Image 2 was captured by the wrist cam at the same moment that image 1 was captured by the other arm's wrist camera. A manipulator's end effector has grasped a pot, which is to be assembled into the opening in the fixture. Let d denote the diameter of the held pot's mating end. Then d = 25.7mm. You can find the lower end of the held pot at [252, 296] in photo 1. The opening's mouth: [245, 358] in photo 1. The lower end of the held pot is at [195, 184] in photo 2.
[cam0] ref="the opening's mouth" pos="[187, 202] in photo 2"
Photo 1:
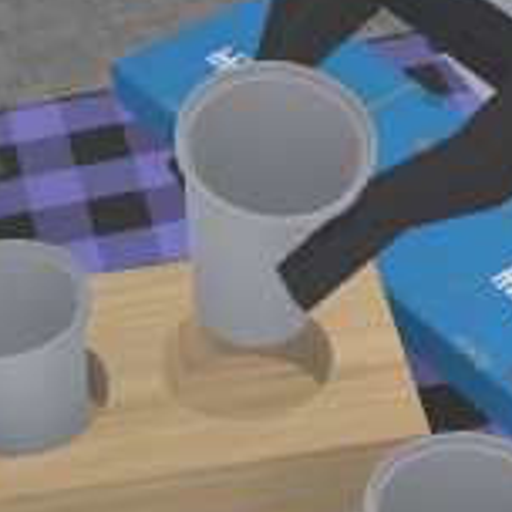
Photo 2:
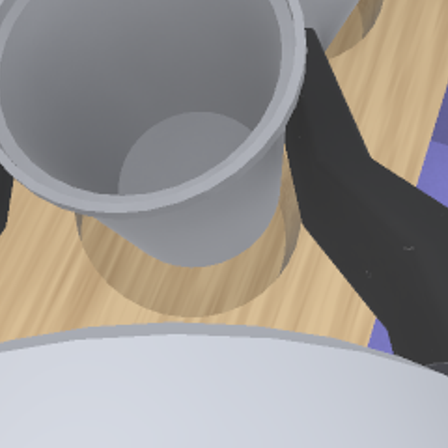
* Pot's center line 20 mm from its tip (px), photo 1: [263, 228]
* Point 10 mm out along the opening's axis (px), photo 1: [244, 321]
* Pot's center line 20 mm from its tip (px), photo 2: [170, 131]
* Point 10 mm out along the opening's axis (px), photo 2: [191, 182]
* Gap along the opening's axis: 0.0153 m
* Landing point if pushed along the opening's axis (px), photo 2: [189, 215]
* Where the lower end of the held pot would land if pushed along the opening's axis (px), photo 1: [253, 353]
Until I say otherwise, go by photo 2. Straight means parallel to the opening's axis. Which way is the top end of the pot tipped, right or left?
It's tipped left.
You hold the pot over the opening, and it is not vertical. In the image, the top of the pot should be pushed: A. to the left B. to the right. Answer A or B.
B
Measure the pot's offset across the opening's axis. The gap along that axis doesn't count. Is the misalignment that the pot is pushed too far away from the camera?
No
